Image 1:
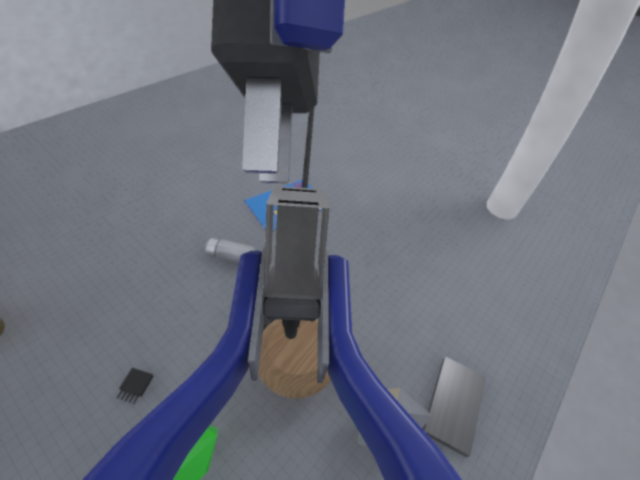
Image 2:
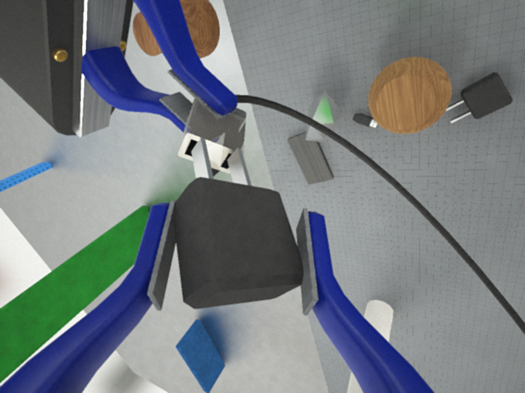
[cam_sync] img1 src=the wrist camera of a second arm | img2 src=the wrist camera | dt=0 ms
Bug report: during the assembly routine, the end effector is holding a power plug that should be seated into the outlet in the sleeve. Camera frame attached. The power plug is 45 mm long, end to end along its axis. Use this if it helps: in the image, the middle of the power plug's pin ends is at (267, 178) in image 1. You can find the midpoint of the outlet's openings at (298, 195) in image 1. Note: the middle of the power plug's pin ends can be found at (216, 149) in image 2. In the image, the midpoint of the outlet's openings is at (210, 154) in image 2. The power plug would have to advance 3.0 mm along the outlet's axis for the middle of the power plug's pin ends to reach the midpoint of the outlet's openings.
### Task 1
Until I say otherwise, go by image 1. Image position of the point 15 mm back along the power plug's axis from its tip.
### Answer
(271, 103)
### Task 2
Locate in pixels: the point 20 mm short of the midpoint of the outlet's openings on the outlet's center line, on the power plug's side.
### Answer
(305, 89)
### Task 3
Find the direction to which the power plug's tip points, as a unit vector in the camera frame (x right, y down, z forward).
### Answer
[-0.05, 1.00, 0.02]
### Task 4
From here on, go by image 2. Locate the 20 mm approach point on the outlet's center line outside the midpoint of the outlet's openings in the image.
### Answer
(202, 203)
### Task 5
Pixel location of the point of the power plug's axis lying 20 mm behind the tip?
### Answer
(229, 204)
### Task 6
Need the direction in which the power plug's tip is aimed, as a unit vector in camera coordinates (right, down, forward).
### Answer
[-0.25, -0.84, 0.48]
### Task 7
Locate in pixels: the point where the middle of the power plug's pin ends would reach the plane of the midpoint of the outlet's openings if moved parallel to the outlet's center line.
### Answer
(217, 142)
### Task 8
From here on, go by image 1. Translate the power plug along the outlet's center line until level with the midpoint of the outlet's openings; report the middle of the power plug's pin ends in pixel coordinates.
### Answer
(267, 193)
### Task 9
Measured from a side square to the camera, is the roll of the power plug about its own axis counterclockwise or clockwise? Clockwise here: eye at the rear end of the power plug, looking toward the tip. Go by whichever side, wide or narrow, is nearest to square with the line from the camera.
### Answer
Clockwise
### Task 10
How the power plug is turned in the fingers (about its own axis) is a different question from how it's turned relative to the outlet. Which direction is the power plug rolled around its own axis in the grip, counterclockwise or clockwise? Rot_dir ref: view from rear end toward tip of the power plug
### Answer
Clockwise
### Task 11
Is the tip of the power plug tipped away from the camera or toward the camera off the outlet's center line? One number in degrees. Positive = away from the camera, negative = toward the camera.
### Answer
-17
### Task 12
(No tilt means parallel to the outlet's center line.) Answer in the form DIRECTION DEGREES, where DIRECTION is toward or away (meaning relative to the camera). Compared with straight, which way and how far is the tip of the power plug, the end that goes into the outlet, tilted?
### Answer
toward 17
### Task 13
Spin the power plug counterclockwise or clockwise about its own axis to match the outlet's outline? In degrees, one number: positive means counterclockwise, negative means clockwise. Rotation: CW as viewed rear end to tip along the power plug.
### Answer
8
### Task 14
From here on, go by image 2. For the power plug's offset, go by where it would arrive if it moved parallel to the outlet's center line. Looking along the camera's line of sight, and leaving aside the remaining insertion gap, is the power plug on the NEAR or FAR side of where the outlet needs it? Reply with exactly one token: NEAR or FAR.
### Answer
NEAR
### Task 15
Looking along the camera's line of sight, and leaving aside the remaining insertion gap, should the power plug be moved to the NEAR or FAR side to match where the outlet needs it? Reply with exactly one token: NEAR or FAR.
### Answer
FAR
